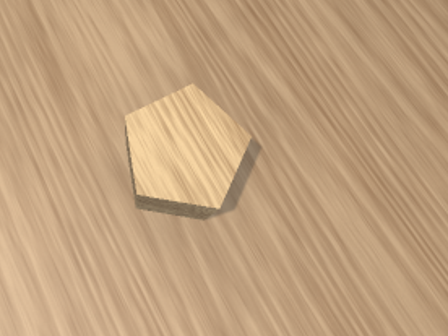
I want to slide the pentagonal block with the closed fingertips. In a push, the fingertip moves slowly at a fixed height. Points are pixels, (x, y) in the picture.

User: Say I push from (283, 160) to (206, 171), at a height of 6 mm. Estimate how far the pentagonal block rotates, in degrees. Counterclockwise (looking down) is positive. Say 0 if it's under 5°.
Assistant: 0
